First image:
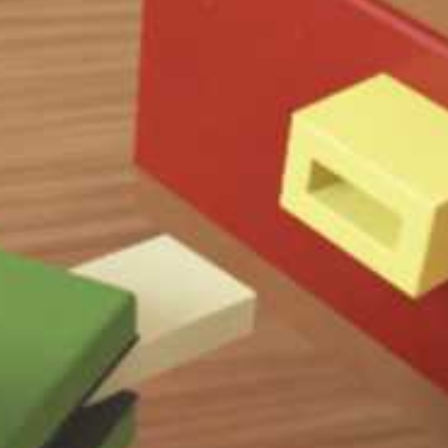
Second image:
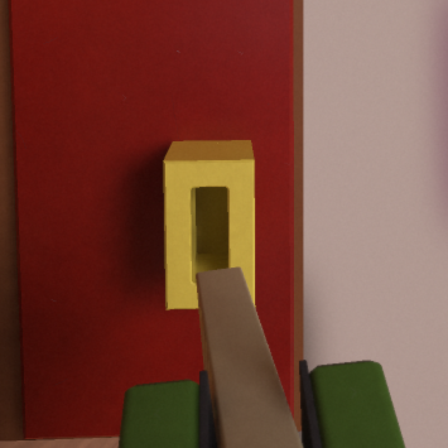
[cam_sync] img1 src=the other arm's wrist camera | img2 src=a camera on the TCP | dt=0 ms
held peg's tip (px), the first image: [206, 283]
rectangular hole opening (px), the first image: [352, 206]
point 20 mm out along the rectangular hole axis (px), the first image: [252, 257]
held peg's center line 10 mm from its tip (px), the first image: [149, 306]
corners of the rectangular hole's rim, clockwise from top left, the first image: [311, 157], [402, 218], [394, 255], [305, 195]
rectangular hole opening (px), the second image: [209, 235]
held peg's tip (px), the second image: [224, 332]
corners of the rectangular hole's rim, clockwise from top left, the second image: [190, 187], [227, 187], [228, 283], [191, 284]
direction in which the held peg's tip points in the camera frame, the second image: [-0.16, -0.07, 0.98]
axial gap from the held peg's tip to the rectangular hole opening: 31.3 mm
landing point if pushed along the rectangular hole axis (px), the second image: [225, 250]
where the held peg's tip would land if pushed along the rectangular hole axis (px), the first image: [369, 199]

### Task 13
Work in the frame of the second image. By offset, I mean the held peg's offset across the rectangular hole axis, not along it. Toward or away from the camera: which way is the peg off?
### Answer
Away from the camera

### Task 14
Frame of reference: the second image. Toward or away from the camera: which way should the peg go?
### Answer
Toward the camera

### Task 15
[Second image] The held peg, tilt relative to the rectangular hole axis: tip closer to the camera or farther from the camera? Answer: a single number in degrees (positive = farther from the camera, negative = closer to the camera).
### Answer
+0.5

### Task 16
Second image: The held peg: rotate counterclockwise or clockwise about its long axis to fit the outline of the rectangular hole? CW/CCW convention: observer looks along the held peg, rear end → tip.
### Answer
clockwise

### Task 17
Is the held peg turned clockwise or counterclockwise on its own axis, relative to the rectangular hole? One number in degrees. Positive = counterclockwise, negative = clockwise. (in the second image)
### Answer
+4.3

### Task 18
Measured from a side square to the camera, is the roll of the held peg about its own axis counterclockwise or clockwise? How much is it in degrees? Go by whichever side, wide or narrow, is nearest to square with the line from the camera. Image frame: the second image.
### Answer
clockwise, 6.9°

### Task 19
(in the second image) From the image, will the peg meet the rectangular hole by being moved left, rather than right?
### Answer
Yes

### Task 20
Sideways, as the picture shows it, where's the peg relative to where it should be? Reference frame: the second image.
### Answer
Too far right
